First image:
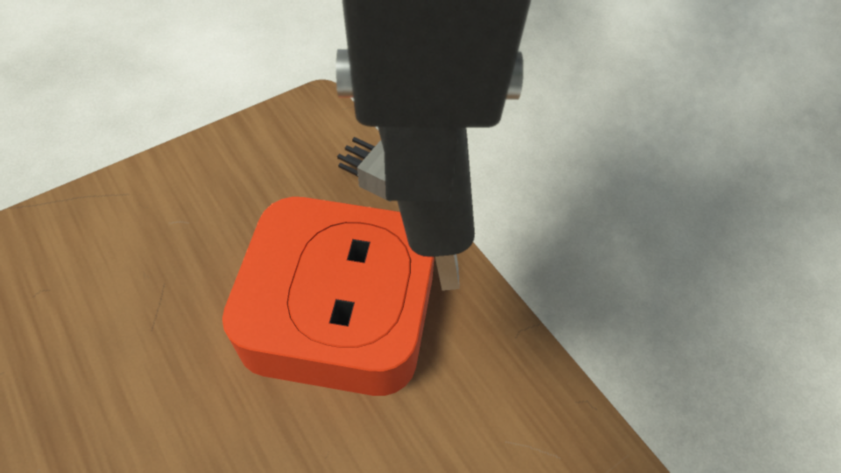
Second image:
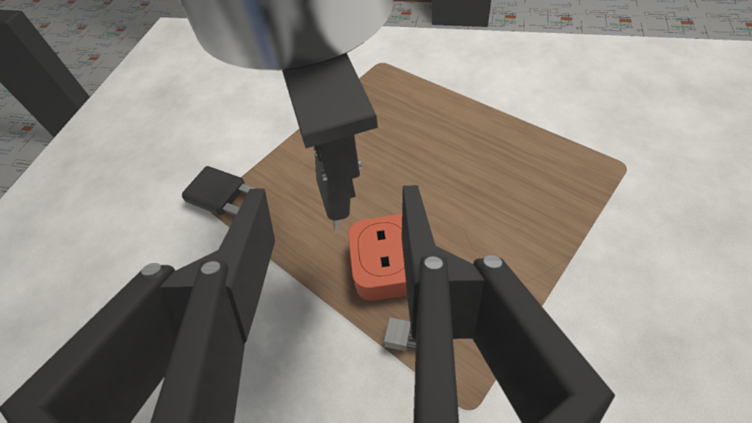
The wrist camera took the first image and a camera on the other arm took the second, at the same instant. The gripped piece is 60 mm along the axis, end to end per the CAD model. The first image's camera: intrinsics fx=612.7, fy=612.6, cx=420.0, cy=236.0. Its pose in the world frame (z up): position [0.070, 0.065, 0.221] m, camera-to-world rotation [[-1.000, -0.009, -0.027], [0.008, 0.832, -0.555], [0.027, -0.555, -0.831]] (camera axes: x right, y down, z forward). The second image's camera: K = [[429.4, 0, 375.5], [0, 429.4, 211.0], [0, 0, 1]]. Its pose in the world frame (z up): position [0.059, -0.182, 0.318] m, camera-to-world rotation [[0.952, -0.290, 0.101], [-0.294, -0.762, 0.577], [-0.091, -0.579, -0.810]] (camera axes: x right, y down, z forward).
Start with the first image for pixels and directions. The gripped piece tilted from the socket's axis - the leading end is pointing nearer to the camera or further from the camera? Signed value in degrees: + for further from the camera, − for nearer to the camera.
-3
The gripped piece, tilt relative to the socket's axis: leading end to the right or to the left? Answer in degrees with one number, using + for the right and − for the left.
9
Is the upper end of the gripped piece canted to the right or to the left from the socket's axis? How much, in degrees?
left, 9 degrees
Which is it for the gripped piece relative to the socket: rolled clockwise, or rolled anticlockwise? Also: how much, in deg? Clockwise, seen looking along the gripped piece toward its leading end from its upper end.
anticlockwise, 10 degrees
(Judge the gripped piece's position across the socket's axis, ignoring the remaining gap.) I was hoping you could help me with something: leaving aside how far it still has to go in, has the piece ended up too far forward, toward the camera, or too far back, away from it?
forward
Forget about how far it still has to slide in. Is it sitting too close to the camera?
Yes
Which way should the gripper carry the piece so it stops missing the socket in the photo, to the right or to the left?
It should carry it to the left.
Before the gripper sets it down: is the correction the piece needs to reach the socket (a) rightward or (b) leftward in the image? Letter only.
b
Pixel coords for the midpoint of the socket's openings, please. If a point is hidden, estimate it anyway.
[350, 280]
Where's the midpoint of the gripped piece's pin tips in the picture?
[448, 240]
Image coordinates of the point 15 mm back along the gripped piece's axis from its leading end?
[442, 201]
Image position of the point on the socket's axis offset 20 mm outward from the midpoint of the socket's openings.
[345, 245]
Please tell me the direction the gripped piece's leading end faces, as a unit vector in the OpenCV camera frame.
[0.14, 0.59, 0.80]
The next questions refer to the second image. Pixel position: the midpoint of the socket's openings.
[383, 248]
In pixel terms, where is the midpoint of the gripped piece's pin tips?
[332, 214]
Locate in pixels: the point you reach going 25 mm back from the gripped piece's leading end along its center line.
[332, 190]
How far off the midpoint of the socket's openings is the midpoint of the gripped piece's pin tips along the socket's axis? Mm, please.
40 mm
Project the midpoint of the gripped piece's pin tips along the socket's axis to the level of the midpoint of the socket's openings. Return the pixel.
[342, 246]
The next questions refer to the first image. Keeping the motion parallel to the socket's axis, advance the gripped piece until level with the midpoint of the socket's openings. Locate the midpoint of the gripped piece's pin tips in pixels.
[439, 314]
